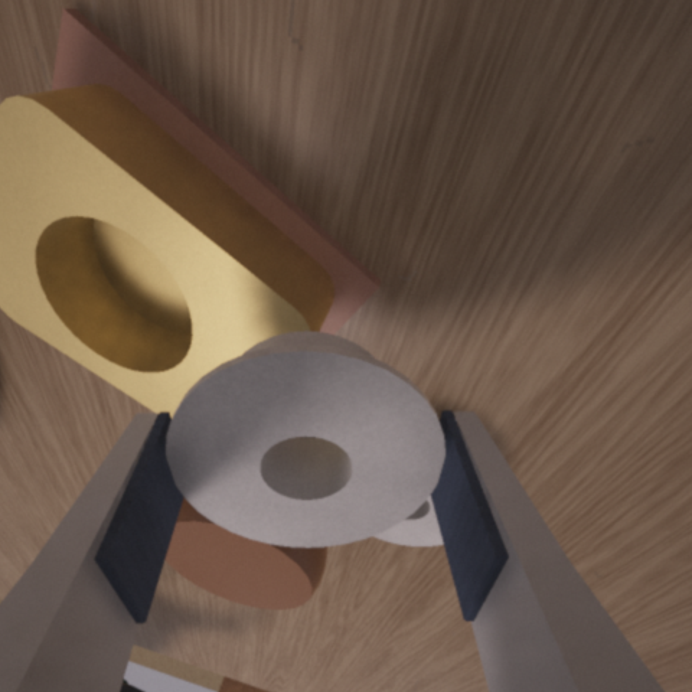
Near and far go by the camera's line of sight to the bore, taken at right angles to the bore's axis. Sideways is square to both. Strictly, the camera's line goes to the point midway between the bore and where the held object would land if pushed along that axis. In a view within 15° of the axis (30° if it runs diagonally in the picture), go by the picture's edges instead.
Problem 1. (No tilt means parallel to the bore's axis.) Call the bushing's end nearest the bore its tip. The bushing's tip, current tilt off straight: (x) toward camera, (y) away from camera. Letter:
y
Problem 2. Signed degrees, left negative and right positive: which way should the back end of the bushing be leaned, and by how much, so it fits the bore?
-9.3°
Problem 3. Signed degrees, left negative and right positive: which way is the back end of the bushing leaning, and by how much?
+9.3°
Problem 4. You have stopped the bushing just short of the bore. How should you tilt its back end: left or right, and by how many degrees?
Left, 9.3°
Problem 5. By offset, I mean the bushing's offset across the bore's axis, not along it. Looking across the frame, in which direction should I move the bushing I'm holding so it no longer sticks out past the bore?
To the left.
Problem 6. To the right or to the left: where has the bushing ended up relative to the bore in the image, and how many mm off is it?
To the right, 46.0 mm
